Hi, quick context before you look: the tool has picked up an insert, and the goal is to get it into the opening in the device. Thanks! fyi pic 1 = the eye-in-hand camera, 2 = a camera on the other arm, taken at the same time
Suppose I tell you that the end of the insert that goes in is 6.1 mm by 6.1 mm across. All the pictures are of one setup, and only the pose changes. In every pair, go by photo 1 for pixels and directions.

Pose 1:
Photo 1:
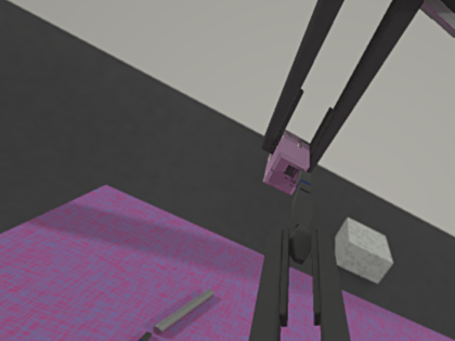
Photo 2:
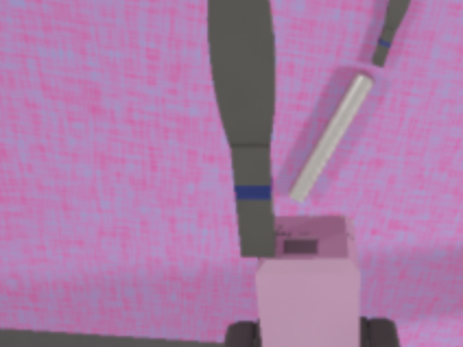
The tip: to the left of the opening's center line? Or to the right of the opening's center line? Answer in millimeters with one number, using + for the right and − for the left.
7.6
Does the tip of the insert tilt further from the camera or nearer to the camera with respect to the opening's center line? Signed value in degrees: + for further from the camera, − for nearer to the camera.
0.2
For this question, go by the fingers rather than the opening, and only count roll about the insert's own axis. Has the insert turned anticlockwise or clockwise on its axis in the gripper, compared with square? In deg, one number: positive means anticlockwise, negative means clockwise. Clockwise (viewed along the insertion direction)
-29.5
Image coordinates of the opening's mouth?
(290, 171)

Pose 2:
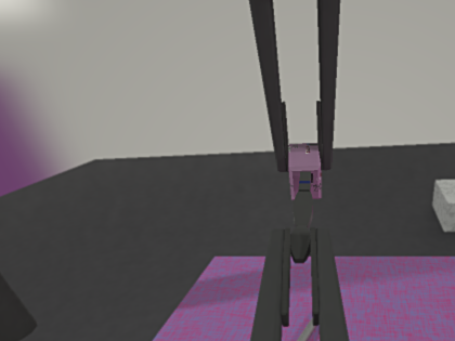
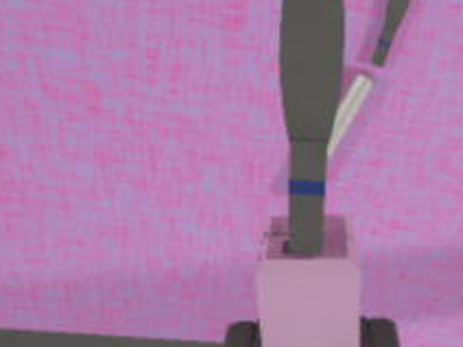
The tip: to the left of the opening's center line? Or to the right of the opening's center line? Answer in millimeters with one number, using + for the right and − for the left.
-0.9
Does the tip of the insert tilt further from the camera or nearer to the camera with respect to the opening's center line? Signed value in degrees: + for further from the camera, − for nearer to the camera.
-0.5
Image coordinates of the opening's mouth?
(307, 178)
